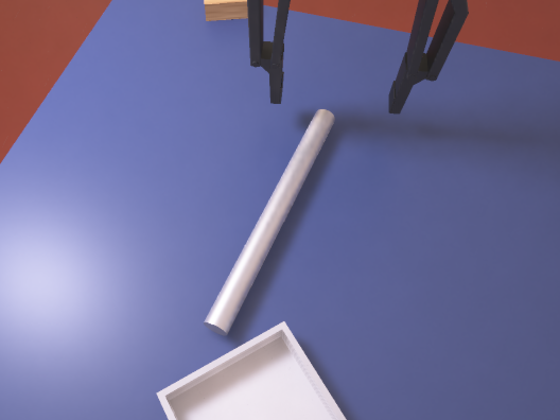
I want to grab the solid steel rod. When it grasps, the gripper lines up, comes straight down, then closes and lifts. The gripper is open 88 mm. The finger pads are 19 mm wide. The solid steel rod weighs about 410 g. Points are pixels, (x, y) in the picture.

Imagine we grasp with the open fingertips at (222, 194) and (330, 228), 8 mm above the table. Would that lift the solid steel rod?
Yes
